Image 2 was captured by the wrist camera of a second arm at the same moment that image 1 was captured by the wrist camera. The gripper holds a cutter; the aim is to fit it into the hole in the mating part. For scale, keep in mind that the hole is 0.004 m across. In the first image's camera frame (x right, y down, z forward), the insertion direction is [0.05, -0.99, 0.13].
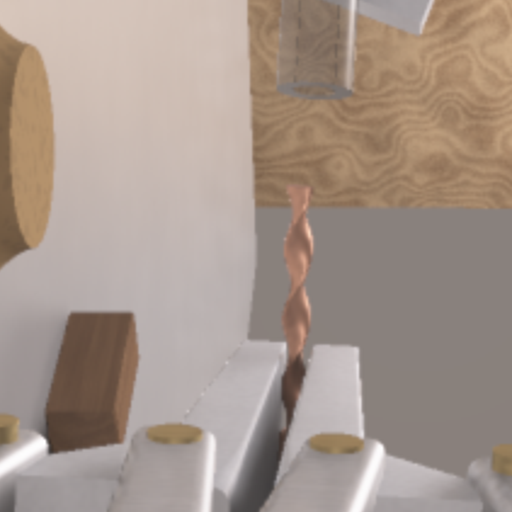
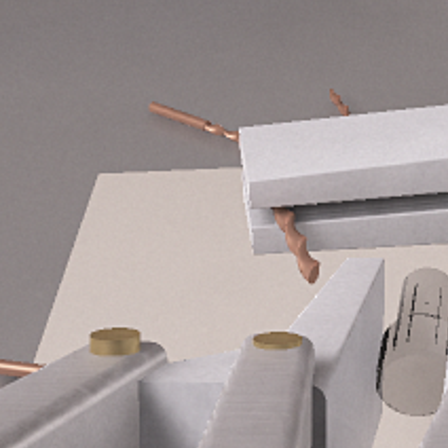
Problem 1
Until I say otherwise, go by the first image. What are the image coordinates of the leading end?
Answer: (300, 186)
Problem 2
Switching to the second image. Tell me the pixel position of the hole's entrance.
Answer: (428, 290)
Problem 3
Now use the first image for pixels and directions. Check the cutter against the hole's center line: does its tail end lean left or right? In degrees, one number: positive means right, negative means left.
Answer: 1.9
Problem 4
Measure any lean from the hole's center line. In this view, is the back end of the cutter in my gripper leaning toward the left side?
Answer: No
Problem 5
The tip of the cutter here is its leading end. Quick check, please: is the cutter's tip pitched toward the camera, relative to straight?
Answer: Yes
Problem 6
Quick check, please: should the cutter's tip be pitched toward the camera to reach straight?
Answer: No
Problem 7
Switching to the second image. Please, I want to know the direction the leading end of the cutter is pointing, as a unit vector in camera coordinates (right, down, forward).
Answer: [0.39, 0.43, -0.81]
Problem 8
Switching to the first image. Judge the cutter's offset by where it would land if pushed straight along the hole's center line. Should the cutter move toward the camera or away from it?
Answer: toward
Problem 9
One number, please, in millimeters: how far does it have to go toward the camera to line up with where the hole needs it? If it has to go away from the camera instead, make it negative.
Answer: +18 mm
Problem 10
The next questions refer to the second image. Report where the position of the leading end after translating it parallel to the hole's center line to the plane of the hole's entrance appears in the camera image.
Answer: (307, 298)
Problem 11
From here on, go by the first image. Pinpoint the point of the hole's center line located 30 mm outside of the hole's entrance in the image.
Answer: (295, 392)
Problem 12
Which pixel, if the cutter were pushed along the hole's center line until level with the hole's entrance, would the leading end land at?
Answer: (303, 126)
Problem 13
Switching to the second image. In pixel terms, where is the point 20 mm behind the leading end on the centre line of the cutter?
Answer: (284, 215)
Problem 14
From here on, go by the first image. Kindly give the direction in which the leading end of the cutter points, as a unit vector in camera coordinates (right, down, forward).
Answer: [0.05, -0.97, -0.25]
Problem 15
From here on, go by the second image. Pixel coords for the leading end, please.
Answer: (314, 275)
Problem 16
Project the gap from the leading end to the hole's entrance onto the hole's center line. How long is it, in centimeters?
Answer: 0.7 cm
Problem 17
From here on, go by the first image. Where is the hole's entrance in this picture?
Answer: (314, 91)
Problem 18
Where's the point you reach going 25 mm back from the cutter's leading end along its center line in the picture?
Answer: (293, 397)
